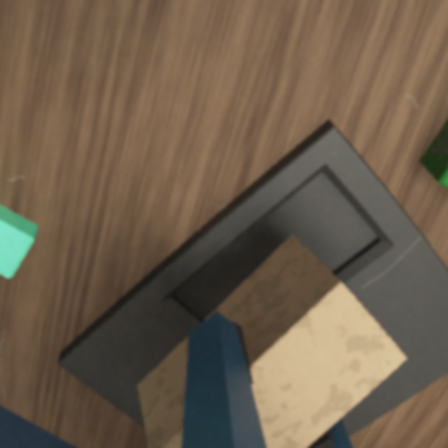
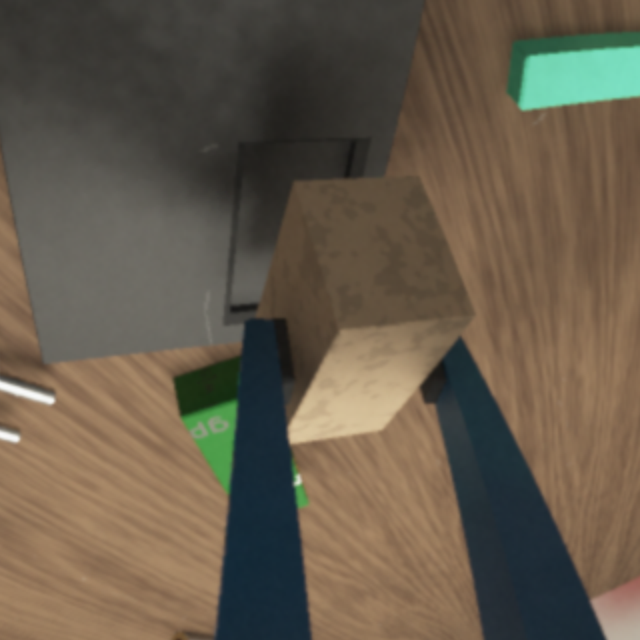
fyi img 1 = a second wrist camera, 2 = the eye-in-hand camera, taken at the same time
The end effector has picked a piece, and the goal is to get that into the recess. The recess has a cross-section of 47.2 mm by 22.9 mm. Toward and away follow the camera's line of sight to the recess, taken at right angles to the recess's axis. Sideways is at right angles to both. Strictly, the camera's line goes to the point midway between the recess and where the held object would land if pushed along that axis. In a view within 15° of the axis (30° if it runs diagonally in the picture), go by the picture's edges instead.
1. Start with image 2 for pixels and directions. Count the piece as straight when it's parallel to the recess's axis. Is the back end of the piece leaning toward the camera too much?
No

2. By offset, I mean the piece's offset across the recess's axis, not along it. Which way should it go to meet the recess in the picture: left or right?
Left

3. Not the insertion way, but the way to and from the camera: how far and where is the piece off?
10 mm too close to the camera

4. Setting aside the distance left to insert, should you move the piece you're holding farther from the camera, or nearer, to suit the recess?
Farther

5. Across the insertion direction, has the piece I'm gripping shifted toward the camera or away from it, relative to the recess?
It has shifted toward the camera.

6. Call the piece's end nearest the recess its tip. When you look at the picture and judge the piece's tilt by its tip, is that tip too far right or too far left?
The tip is too far right.

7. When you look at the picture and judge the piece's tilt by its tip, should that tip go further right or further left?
The tip should go further left.

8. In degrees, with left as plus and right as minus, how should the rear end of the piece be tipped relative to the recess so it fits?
-5°
